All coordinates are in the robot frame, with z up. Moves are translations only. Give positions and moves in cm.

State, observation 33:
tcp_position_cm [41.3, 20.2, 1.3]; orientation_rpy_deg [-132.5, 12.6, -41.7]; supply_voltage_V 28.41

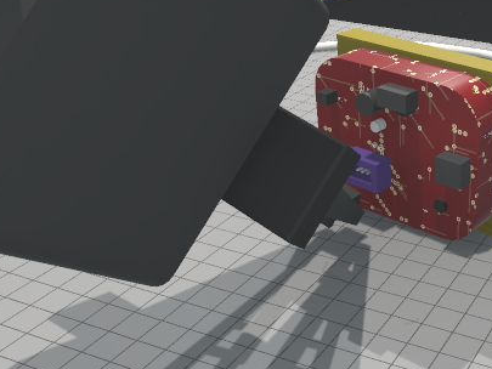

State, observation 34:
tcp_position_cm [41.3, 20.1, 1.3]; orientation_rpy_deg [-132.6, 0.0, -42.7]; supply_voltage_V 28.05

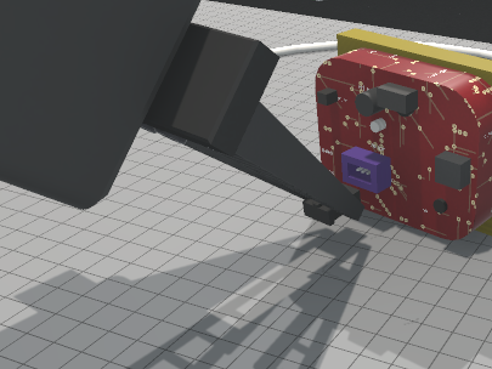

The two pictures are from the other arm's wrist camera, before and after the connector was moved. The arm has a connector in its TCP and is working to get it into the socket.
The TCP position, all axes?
[41.3, 20.1, 1.3]
